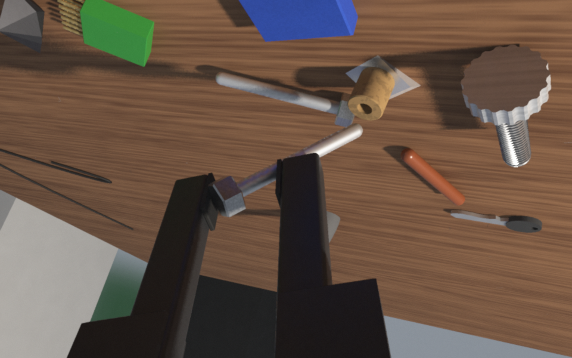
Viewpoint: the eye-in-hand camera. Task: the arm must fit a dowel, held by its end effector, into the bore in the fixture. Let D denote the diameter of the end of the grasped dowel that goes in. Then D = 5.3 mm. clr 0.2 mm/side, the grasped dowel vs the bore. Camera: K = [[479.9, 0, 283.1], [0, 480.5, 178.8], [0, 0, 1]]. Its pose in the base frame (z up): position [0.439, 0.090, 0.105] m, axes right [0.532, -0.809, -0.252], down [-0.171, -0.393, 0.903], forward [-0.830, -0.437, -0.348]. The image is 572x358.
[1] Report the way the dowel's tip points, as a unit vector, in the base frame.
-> [0.21, -0.66, -0.72]

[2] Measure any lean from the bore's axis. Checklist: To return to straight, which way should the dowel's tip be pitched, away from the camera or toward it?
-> The tip should be pitched 5° toward the camera.

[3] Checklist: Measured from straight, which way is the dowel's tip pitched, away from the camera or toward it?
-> The tip is pitched 5° away from the camera.

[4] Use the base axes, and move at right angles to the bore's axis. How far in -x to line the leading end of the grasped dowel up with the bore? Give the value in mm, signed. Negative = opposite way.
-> -2

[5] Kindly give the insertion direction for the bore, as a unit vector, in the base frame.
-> [0.00, -0.19, -0.98]

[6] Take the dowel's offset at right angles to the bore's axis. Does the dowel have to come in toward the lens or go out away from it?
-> in

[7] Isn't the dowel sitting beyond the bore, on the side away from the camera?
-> Yes

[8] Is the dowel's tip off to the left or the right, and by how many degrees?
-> The right, 33°

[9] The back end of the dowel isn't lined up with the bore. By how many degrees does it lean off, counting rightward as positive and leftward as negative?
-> -33°

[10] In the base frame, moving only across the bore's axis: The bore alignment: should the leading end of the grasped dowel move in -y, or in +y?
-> +y

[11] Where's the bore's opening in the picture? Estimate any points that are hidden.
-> (364, 108)

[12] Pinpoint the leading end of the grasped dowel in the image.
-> (360, 127)

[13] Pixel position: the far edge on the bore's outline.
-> (362, 113)

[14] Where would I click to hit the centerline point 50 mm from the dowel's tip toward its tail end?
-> (240, 189)

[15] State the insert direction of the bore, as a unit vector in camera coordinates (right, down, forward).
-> [0.40, -0.81, 0.42]

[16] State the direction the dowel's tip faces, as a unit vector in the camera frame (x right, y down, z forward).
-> [0.83, -0.43, 0.36]

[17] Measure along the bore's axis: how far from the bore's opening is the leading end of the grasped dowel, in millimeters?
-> 6 mm

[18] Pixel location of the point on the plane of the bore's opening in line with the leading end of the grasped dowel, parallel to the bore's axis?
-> (365, 115)

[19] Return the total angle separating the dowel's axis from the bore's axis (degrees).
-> 33°
